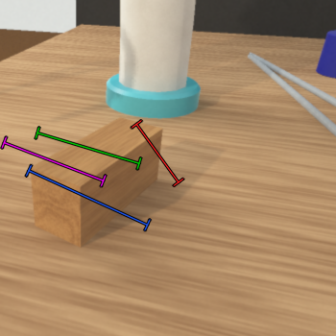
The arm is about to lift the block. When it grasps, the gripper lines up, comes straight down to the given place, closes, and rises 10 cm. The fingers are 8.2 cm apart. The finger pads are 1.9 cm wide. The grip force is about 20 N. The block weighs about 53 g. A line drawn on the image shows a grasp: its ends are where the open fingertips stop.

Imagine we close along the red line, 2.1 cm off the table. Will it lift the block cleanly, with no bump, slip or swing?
No
